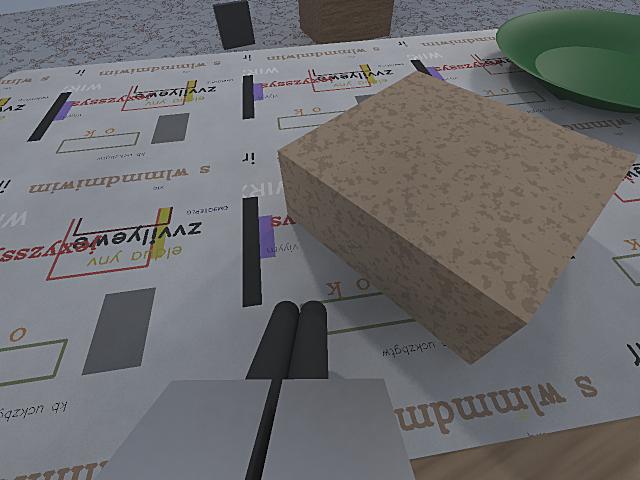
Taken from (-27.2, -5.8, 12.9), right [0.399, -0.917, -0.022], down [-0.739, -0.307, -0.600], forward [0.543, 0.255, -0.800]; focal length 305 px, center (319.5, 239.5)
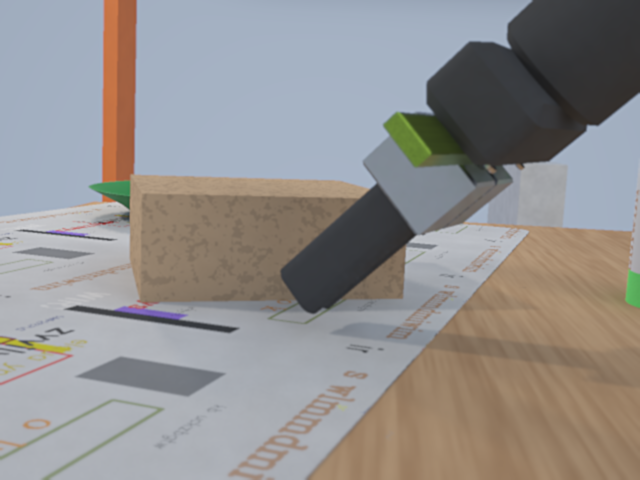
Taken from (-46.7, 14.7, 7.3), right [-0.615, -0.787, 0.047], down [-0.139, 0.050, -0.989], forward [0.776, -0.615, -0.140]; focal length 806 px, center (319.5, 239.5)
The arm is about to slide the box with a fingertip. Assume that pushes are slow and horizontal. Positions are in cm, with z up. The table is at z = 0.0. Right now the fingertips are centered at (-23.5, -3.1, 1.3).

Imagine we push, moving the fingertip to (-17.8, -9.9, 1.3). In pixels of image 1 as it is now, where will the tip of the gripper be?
(497, 269)

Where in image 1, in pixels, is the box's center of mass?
(438, 189)

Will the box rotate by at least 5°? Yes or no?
Yes

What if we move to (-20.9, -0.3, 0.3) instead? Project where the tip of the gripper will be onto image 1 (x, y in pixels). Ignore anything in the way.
(273, 264)

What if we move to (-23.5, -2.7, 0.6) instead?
(292, 327)

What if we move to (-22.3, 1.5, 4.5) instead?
(195, 217)

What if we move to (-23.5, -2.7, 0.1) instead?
(293, 332)

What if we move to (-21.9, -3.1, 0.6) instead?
(316, 299)

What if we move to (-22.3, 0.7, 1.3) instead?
(235, 269)

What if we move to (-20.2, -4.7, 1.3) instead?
(365, 271)

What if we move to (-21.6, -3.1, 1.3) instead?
(319, 286)
